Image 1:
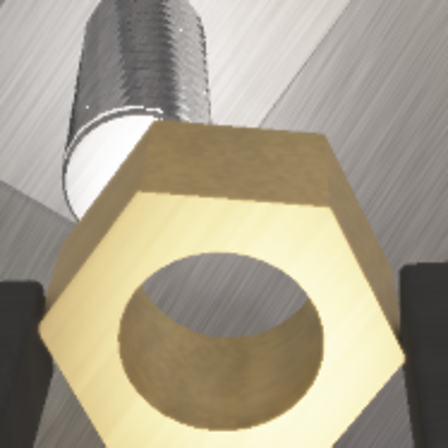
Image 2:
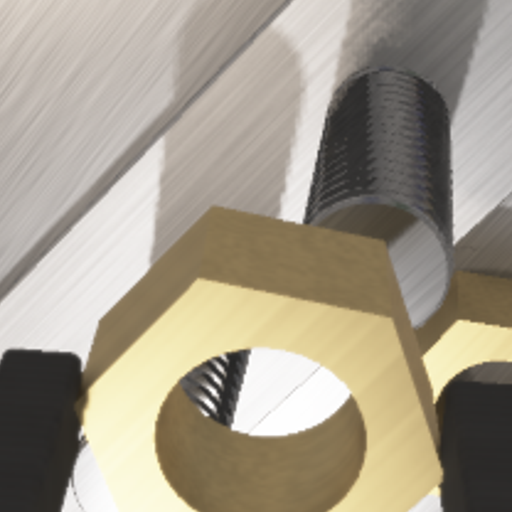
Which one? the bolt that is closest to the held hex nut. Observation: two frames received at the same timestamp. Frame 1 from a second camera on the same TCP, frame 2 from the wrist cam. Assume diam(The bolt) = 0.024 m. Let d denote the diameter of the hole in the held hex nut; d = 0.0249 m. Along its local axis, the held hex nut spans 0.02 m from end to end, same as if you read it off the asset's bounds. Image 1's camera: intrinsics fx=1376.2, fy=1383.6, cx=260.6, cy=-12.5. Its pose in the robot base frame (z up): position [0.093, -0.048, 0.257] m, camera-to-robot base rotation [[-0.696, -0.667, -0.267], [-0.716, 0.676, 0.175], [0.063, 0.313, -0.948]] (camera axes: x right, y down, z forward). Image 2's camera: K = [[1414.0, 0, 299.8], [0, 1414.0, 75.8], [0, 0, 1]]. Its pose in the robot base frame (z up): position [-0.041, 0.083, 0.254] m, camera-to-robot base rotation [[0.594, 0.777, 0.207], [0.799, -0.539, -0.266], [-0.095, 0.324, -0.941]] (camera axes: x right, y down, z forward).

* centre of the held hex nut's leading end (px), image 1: (227, 256)
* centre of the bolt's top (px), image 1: (138, 182)
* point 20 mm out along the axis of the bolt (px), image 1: (135, 247)
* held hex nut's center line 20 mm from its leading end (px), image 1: (221, 341)
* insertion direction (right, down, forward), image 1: [-0.06, -0.31, 0.95]
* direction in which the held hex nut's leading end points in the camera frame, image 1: [0.02, -0.32, 0.95]
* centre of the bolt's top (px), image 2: (372, 270)
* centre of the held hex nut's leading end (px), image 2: (267, 353)
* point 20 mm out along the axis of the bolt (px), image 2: (365, 338)
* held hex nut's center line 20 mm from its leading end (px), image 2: (260, 440)
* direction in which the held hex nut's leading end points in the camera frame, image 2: [0.02, -0.32, 0.95]
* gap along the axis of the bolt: 26 mm
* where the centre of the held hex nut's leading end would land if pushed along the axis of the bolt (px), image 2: (287, 264)
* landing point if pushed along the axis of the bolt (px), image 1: (221, 172)
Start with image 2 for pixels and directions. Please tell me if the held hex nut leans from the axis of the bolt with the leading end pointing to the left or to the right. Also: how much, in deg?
left, 5 degrees
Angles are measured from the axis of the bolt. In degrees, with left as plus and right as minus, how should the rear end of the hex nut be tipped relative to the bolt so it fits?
+5°
